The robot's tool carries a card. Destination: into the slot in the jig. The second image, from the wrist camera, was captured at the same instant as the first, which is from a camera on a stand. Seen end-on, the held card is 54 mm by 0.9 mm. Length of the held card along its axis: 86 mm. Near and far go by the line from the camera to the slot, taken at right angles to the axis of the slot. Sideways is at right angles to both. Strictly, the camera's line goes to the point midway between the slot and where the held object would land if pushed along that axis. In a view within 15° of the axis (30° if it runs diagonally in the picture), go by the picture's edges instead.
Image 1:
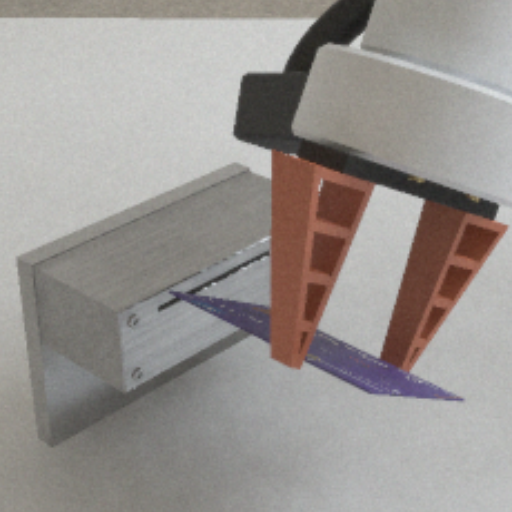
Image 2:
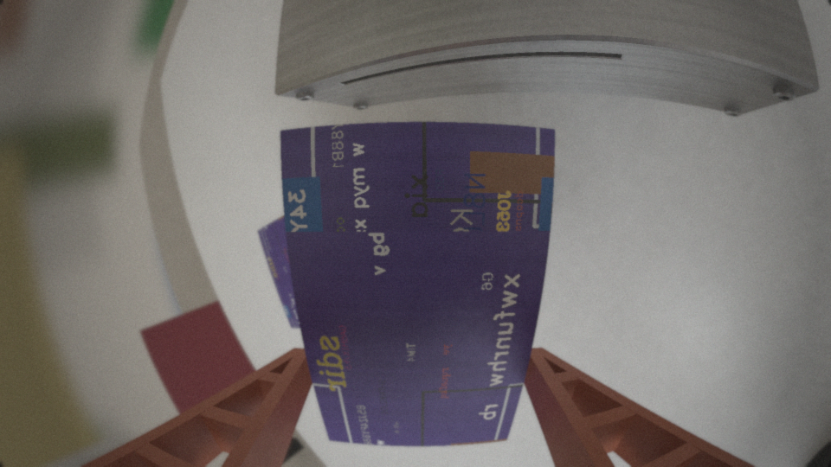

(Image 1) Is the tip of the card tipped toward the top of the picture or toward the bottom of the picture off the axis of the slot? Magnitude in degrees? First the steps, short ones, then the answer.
Tip at (220, 299)
50 mm back along its center line: (329, 352)
If it were straight, that would be at (329, 352)
The difference has a component of 0.0 px toward the bottom of the picture
At about 3.14 px/mm, that's 0.0 / 3.14 = 0.0 mm
Its back end leans asin(0.0 / 50) = 0° that way
So: 0 degrees
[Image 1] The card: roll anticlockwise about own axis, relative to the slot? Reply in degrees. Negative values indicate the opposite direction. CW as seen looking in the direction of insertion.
-30
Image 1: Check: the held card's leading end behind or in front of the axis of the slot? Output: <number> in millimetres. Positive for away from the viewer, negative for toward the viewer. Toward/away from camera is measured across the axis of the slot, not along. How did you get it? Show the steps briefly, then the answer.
Image 1: tip at (220, 299), slot at (216, 279)
Image 2: tip at (417, 121), slot at (458, 61)
Let g be the gap along the axis, d the offset away from image 1's camera, and s the offset downward in image 1
s ≈ 5.6 mm
In image 1 it looks 4.2 mm out along the axis: 0.77 g + 0.64 d - 0.01 s = 4.2
In image 2 it looks -7.7 mm across the axis (right is positive): 0.95 d - 0.32 s = -7.7
Solving: g = 10.7 mm, d = -6.2 mm
So: -6.2
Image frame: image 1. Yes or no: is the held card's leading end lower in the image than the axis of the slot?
yes
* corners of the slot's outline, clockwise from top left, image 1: (159, 306), (268, 250), (268, 255), (159, 311)
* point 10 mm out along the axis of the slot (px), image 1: (236, 289)
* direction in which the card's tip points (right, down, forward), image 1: [-0.69, -0.27, 0.67]
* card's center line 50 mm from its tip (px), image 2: (418, 356)
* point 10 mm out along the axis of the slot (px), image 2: (459, 114)
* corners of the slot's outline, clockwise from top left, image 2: (339, 83), (620, 54), (619, 59), (345, 84)
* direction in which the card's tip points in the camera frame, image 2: [0.00, -0.97, -0.23]
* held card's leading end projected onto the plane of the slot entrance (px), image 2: (417, 67)
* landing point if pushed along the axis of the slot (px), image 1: (199, 289)
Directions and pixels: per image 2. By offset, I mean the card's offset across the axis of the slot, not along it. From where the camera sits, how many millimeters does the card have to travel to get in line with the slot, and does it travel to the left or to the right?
7.4 mm, to the right
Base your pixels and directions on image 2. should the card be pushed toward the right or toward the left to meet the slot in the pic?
toward the right
